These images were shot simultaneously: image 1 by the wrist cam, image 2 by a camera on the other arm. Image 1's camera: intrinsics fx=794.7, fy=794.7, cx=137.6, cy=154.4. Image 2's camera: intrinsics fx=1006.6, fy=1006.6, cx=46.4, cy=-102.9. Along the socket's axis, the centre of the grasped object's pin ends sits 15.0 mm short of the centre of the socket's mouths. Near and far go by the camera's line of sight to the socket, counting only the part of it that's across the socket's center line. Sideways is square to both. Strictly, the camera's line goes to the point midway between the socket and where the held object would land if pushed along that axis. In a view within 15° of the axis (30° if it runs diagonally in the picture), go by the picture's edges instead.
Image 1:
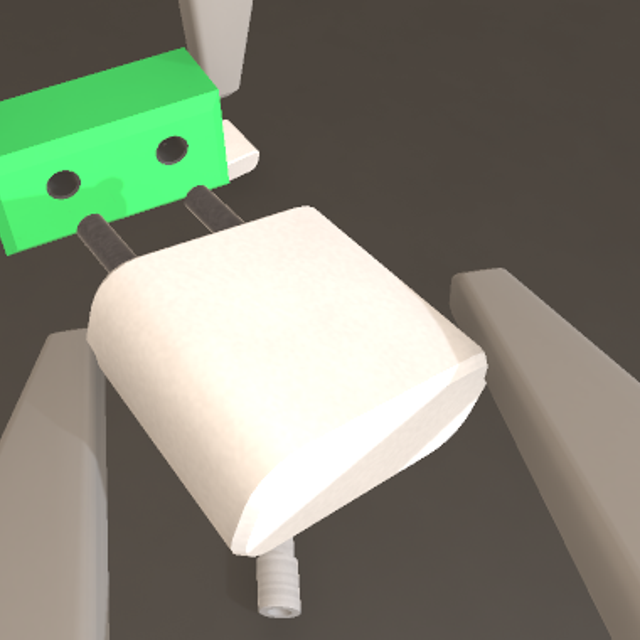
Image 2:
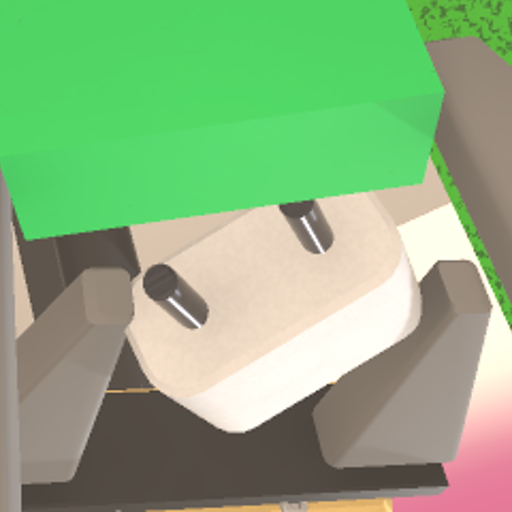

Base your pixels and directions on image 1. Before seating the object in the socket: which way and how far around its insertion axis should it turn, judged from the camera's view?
counterclockwise 17°
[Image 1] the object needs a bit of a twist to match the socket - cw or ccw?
ccw
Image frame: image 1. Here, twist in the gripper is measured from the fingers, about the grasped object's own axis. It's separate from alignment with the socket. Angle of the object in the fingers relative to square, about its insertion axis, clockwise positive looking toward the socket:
+20°
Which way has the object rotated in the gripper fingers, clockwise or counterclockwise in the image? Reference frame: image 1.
Clockwise
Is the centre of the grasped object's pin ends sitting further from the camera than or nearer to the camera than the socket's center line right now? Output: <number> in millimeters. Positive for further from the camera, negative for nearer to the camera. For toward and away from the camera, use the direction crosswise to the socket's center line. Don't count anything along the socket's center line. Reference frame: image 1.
-2.4
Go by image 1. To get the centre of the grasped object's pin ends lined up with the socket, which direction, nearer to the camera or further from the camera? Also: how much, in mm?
Further, 2.4 mm
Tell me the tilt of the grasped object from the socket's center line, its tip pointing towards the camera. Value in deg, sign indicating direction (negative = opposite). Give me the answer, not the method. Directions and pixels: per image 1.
10
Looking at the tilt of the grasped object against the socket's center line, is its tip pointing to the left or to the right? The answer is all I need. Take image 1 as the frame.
Left
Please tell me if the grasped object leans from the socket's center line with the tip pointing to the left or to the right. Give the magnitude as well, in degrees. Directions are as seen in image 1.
Left, 13°
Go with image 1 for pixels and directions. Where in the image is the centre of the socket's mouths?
(118, 167)
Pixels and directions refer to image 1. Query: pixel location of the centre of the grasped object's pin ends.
(143, 208)
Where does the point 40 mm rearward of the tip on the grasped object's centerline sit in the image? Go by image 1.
(330, 406)
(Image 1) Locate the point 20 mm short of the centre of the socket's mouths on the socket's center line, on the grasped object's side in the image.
(156, 241)
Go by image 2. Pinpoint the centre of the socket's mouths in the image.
(219, 157)
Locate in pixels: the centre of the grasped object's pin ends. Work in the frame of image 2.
(226, 240)
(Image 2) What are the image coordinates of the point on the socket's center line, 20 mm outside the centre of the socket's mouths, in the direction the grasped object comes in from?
(223, 240)
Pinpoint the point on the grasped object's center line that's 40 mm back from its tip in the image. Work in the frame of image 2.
(290, 318)
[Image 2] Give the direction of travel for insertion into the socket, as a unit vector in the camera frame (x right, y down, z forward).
[-0.14, -0.70, -0.70]
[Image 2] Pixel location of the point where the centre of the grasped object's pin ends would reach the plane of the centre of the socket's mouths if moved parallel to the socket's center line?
(224, 176)
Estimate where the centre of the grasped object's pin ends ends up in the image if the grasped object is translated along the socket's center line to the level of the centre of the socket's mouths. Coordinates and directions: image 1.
(116, 155)
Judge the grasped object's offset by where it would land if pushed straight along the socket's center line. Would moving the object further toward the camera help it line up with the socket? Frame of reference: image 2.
No
